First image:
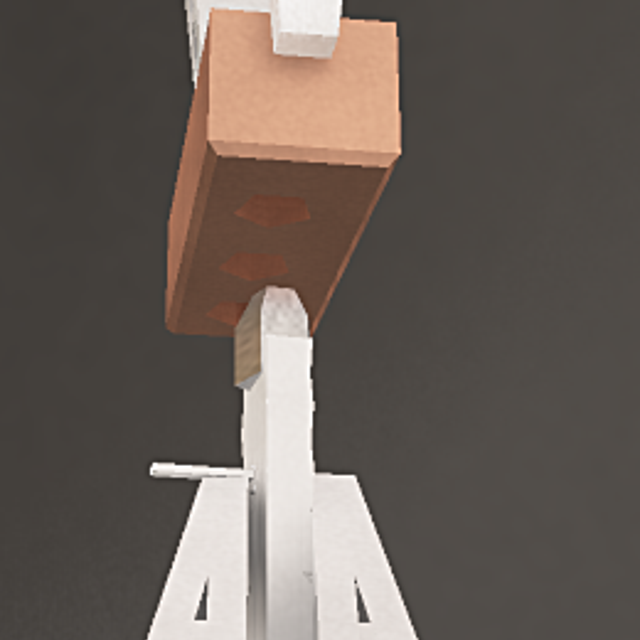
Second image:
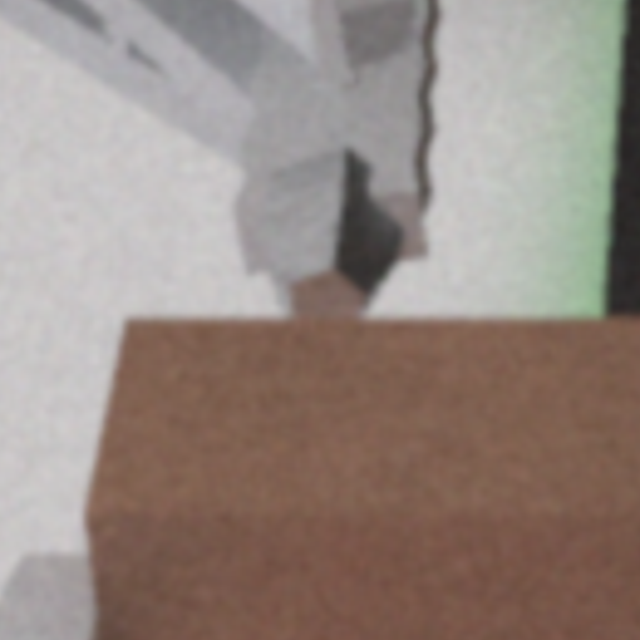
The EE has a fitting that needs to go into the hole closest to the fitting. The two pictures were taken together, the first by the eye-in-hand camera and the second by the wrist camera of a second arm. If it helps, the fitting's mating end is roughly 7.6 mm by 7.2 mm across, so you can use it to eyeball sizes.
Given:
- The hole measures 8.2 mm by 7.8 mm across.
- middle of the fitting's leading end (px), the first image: (276, 295)
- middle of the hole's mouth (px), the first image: (274, 210)
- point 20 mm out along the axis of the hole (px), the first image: (273, 392)
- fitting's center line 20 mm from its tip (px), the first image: (276, 489)
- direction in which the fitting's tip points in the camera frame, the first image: [0.00, -0.92, 0.38]
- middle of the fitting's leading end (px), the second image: (325, 301)
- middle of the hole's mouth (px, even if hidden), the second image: (390, 437)
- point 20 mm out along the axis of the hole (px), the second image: (410, 216)
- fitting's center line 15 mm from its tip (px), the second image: (339, 149)
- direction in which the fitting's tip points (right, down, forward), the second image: [0.02, 0.58, -0.82]
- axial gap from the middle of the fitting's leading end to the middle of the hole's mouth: 0.0112 m
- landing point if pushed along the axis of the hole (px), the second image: (309, 431)
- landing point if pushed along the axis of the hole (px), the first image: (276, 193)
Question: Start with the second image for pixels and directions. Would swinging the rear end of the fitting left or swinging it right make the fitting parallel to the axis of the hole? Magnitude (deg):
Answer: 1° right
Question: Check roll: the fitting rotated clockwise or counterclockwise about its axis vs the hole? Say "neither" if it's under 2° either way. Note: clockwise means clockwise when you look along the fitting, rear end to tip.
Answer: clockwise
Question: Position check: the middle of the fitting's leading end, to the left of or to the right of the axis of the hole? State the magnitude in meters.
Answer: 0.0041 m left
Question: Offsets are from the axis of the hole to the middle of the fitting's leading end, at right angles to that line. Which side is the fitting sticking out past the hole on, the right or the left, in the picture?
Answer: left
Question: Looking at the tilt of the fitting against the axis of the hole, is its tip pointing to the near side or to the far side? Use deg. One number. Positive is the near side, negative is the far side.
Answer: 0
